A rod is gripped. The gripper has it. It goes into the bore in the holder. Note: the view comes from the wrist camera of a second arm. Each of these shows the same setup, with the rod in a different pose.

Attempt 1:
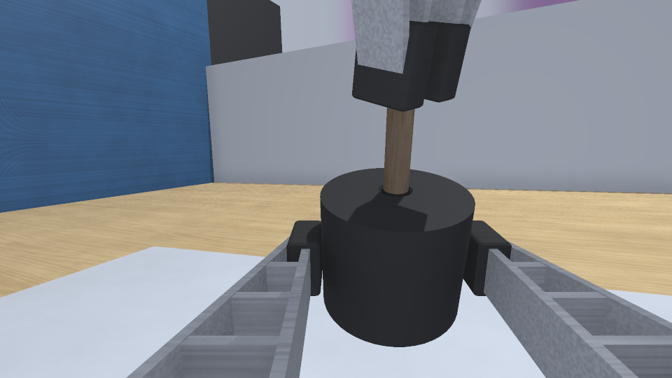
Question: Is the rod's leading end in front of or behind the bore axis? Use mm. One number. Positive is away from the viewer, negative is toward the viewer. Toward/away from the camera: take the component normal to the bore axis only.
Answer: 0

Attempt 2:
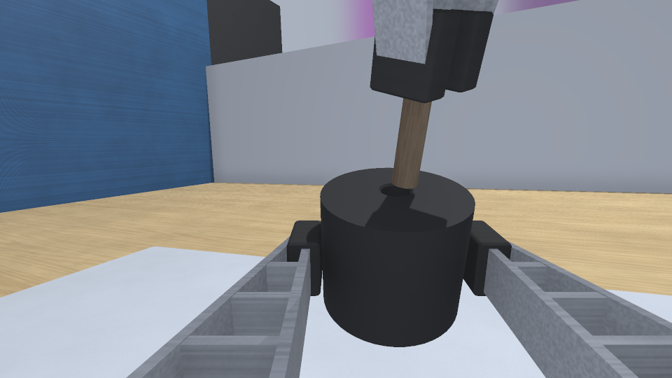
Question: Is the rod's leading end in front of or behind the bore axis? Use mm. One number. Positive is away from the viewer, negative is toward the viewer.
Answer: -1

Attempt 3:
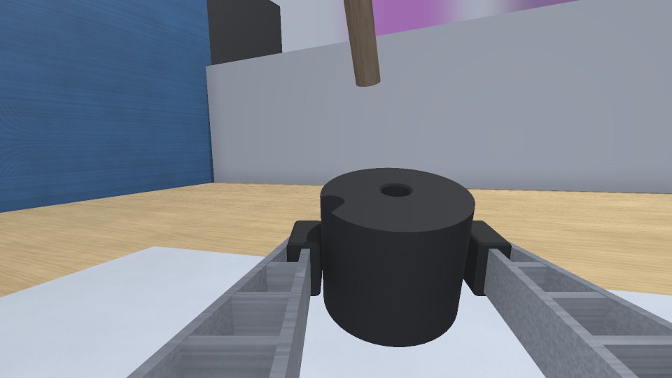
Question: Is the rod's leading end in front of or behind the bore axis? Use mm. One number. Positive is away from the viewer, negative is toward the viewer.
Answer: +10

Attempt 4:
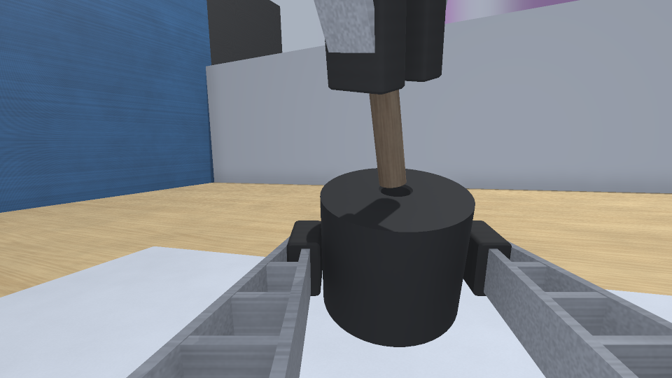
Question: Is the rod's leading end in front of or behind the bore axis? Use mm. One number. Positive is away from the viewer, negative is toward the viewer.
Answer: -5
